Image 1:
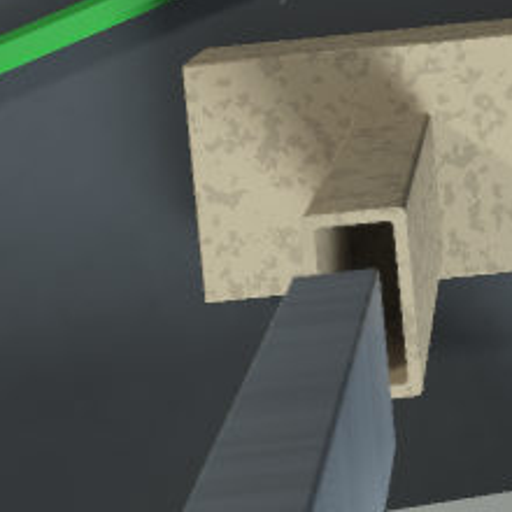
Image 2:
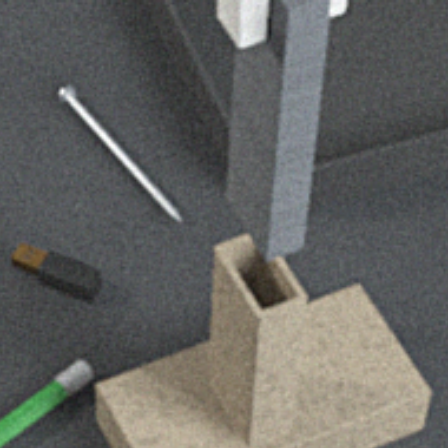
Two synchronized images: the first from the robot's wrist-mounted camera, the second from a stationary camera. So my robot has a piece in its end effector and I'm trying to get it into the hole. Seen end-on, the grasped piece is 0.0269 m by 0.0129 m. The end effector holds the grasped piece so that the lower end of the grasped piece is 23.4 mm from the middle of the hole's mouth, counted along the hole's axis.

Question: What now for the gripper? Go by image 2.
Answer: It's lined up and straight, so slide it straight in.
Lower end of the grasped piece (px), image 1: [343, 363]
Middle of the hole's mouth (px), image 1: [361, 306]
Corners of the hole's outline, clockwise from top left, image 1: [313, 228], [393, 220], [409, 383], [328, 392]
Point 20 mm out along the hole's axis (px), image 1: [346, 355]
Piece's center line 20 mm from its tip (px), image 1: [325, 424]
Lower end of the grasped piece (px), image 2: [264, 223]
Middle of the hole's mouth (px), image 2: [260, 272]
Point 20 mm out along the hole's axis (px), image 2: [264, 231]
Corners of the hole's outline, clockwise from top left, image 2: [222, 249], [259, 235], [299, 297], [261, 311]
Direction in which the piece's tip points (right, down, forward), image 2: [0.00, 0.51, 0.86]
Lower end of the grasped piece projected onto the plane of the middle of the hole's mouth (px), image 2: [260, 272]
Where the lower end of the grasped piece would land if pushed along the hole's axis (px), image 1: [361, 305]
